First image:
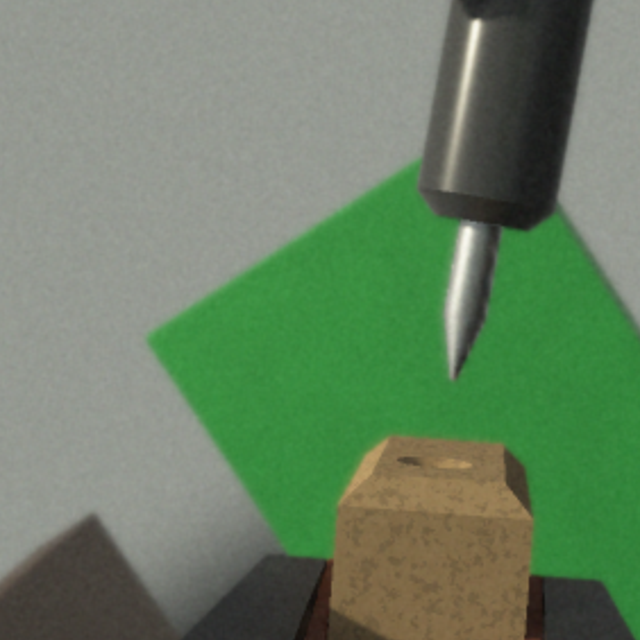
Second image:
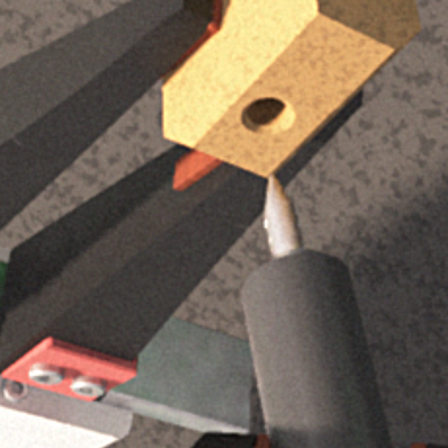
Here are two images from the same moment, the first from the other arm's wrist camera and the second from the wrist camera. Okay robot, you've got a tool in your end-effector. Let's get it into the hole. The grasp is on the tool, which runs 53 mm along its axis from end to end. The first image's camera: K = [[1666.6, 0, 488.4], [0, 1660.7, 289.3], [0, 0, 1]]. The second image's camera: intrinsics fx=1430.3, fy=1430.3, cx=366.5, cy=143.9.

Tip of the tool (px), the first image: (453, 380)
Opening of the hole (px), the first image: (434, 462)
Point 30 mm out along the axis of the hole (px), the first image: (459, 125)
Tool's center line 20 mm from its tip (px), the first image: (494, 156)
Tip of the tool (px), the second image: (271, 175)
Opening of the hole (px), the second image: (267, 116)
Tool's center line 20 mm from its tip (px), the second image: (302, 315)
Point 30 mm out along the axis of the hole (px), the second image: (286, 321)
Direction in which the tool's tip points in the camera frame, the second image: [-0.21, -0.76, 0.62]
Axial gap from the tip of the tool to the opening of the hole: 7.6 mm
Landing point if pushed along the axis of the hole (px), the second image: (267, 128)
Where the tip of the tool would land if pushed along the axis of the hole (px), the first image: (446, 466)

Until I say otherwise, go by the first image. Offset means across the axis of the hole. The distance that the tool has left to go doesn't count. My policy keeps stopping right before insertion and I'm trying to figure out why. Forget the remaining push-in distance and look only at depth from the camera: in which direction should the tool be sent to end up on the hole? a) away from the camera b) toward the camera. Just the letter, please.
a

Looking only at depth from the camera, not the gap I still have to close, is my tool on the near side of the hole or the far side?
It's on the near side.

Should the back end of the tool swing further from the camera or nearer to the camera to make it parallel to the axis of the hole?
Nearer

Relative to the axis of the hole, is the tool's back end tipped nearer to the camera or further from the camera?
Further

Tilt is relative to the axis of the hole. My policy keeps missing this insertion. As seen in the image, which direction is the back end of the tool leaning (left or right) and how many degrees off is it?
Right, 6 degrees

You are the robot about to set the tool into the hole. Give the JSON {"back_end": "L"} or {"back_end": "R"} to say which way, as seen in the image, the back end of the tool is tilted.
{"back_end": "R"}

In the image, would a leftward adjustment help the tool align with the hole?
Yes
